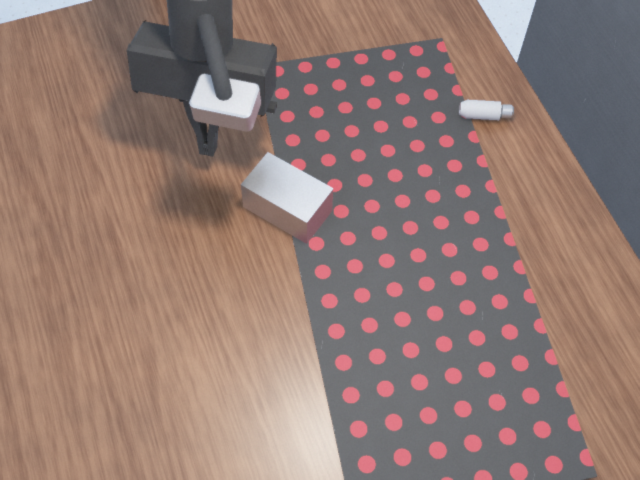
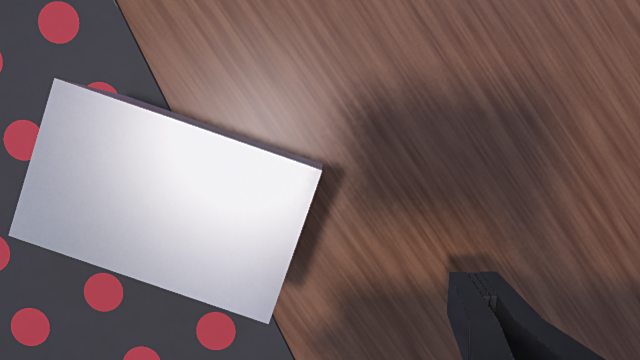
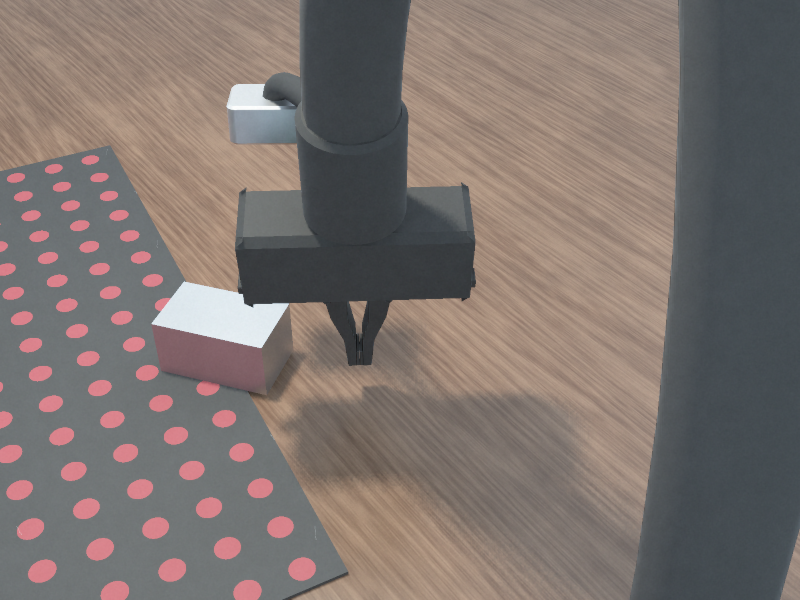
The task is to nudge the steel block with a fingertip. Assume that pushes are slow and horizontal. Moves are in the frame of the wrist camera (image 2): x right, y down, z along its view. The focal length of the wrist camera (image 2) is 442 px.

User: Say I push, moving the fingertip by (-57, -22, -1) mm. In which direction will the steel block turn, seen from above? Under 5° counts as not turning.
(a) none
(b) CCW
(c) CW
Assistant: a
